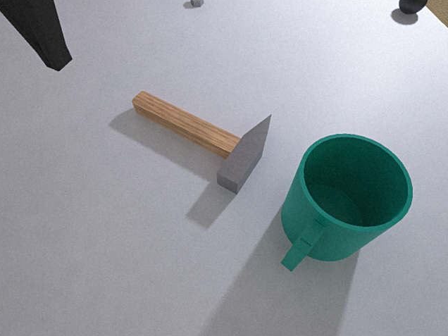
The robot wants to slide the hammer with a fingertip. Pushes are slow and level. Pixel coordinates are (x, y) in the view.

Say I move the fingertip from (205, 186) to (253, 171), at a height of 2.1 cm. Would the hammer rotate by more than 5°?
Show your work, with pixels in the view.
In the view, it goes mostly right.
The center of mass is at (239, 153). Projected to the push's height, it's at (240, 149).
The push's line passes below the center of mass.
Pushing right, below the center of mass, turns it counterclockwise.
Answer: Yes
